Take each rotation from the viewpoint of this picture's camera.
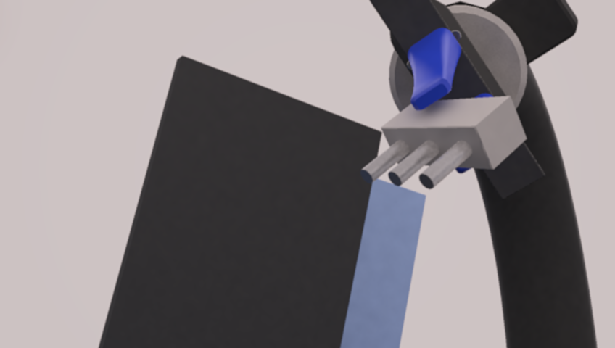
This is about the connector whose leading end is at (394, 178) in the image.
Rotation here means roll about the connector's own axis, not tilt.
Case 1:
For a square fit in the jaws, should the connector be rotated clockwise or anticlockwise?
Anticlockwise
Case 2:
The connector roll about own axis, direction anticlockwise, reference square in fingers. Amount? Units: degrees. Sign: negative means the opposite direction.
-16.4
